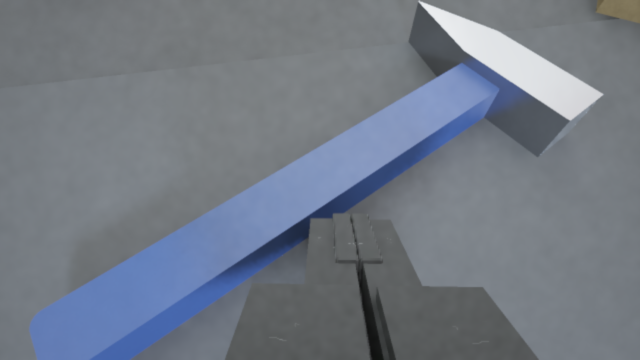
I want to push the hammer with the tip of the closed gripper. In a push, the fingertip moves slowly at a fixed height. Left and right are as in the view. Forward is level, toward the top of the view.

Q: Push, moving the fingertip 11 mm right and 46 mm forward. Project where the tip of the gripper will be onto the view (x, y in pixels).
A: (369, 141)

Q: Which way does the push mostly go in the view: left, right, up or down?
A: up

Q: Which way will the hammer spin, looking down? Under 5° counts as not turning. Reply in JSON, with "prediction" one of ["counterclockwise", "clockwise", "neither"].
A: {"prediction": "clockwise"}
